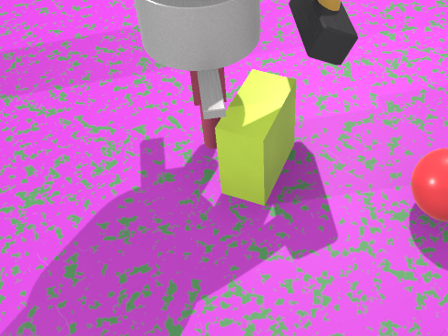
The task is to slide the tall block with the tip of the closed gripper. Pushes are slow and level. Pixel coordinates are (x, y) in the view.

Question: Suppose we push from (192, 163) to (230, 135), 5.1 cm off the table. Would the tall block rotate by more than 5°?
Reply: No.

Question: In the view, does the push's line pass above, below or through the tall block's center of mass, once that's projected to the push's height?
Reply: Through it

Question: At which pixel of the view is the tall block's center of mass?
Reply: (258, 136)

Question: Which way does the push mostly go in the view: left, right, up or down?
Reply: right
